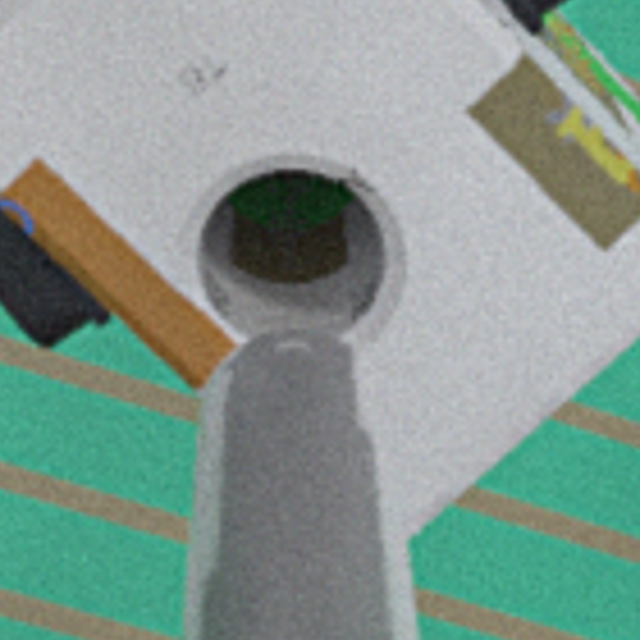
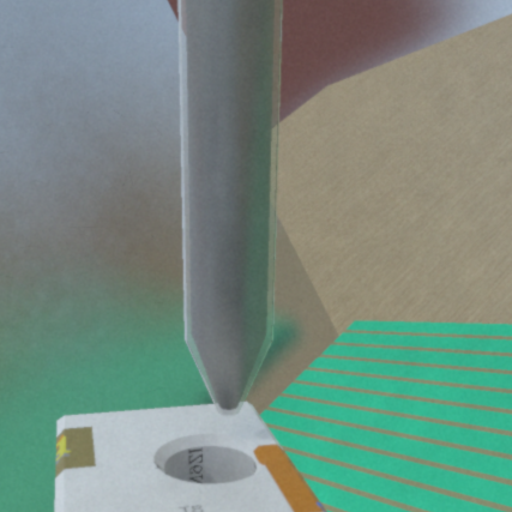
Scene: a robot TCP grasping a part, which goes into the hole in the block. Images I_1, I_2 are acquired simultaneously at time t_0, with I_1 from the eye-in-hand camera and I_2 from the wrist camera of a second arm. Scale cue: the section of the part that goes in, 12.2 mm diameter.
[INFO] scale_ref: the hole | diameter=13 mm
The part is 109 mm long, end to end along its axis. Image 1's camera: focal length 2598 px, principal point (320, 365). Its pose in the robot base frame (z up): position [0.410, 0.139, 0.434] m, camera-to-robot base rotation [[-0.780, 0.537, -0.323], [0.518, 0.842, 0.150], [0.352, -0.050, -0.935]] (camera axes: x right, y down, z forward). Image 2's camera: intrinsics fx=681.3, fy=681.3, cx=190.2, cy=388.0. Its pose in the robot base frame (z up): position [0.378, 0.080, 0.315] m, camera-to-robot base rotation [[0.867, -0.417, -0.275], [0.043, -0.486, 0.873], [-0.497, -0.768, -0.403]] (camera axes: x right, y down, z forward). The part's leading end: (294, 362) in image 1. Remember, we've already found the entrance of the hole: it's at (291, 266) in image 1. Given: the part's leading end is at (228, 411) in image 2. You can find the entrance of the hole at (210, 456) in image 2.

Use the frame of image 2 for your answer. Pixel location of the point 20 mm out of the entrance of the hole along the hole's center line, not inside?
(209, 317)

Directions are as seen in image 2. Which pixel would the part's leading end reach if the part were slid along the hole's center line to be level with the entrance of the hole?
(228, 443)

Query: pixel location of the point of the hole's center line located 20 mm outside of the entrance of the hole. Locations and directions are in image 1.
(293, 364)

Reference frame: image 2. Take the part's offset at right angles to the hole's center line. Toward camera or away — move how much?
4.5 mm toward the camera.

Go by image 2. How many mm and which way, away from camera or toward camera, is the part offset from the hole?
4.5 mm away from the camera.

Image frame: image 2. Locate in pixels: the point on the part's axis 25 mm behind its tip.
(229, 234)

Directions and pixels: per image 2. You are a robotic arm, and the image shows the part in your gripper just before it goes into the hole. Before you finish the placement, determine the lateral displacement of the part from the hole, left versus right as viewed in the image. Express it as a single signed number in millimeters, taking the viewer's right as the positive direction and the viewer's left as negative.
+2.6 mm

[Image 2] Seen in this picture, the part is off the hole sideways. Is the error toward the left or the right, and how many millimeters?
Toward the right, 2.6 mm

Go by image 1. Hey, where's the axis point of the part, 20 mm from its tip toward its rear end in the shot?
(296, 474)

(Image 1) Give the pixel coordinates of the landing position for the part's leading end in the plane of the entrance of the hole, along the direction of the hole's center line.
(293, 337)

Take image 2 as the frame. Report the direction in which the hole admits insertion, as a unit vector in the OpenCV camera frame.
[0.02, 0.94, 0.35]
